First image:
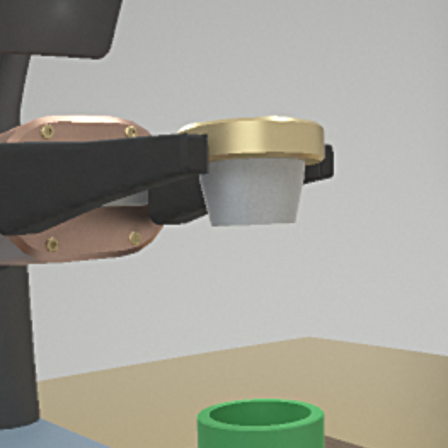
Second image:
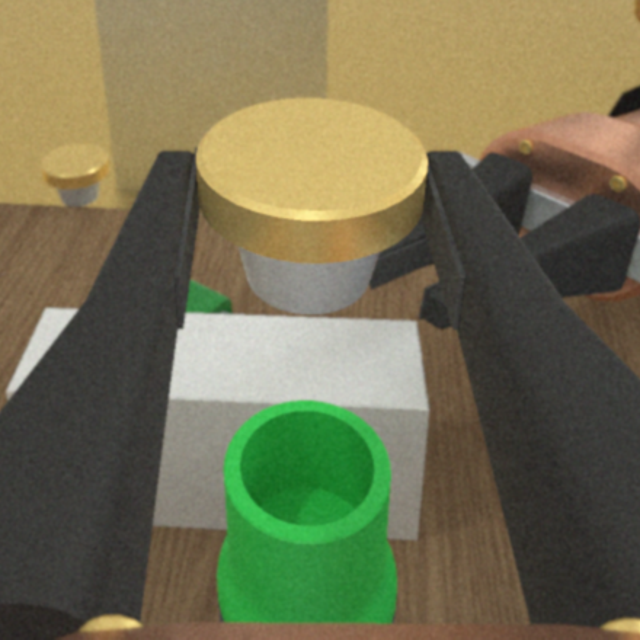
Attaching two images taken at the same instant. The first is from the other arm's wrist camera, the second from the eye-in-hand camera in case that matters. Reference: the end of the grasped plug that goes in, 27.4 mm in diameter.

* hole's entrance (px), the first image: (260, 412)
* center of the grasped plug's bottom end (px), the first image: (253, 224)
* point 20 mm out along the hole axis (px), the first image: (258, 340)
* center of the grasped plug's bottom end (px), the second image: (308, 271)
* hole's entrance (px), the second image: (306, 463)
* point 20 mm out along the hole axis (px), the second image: (307, 392)
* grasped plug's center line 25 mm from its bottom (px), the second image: (311, 152)
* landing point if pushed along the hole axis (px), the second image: (307, 468)
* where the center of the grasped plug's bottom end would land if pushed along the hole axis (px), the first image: (257, 412)
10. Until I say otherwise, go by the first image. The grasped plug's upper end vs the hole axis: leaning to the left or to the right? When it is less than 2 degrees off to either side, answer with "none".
none
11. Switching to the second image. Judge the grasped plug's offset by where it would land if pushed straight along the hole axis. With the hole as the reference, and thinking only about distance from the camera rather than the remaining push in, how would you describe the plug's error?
Closer to the camera than the target
